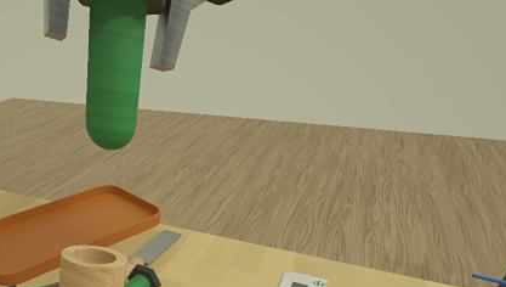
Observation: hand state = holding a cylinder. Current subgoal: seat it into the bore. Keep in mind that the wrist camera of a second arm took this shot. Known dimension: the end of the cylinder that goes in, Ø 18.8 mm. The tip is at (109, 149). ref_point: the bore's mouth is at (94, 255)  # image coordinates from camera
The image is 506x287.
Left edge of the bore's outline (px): (72, 253)
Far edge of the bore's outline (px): (95, 249)
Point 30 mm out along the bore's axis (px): (102, 185)
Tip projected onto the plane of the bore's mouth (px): (96, 258)
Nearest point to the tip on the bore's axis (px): (106, 148)
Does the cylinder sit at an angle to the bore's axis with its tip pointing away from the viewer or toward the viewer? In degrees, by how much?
2 degrees away
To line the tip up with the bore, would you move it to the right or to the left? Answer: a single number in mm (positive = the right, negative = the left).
-1
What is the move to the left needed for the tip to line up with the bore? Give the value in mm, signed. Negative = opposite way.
1
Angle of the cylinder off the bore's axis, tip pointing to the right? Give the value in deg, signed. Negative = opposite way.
3
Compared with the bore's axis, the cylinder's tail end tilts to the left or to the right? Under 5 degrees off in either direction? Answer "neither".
neither
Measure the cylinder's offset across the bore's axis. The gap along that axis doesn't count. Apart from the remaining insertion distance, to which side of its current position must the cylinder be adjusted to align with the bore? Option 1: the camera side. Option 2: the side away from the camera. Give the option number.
2
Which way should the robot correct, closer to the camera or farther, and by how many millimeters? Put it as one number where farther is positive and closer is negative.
+3 mm
